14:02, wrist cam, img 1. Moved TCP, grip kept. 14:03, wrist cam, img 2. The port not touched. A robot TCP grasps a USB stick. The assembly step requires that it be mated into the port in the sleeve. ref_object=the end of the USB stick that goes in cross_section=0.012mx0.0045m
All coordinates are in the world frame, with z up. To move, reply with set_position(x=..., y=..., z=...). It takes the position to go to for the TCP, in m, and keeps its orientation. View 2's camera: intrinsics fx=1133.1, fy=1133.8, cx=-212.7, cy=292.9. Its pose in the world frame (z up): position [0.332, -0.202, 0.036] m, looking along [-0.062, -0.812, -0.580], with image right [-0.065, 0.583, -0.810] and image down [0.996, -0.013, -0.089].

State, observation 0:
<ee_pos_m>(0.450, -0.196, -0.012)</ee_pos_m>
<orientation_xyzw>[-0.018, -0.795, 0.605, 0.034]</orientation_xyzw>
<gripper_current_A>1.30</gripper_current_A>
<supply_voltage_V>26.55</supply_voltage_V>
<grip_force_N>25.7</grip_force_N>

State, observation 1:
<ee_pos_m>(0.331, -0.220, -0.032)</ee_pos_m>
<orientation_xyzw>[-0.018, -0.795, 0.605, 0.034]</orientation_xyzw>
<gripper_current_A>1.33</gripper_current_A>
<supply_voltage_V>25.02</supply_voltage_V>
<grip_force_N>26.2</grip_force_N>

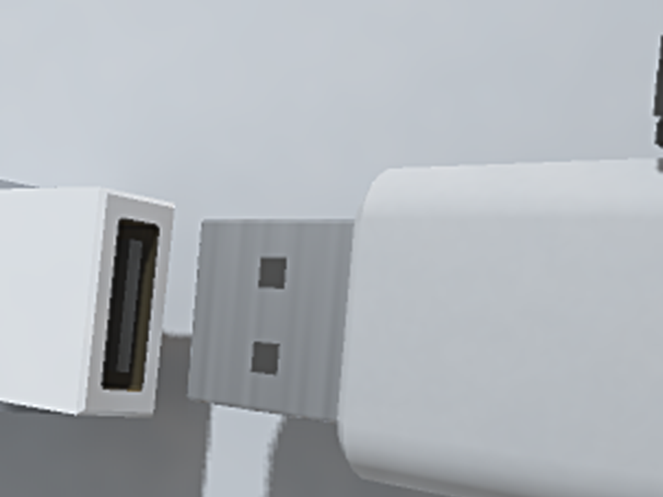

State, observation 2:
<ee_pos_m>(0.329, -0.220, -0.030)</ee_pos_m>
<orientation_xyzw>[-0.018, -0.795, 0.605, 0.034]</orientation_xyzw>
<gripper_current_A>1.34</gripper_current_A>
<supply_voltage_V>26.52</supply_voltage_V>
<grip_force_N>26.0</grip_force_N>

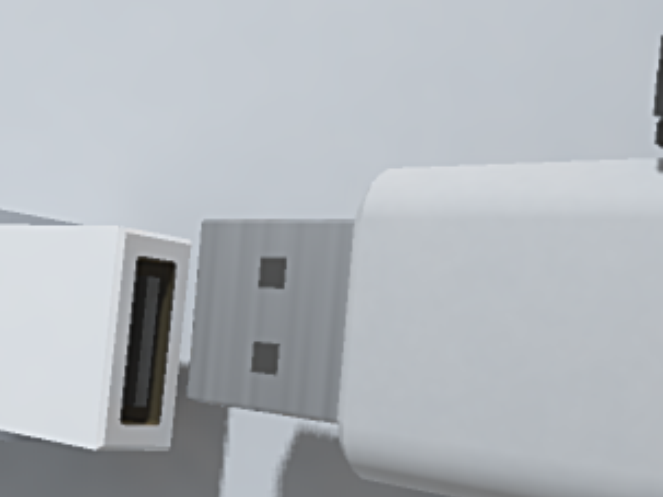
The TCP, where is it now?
(0.329, -0.220, -0.030)

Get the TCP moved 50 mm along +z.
set_position(x=0.329, y=-0.220, z=0.020)

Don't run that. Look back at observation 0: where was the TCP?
(0.450, -0.196, -0.012)
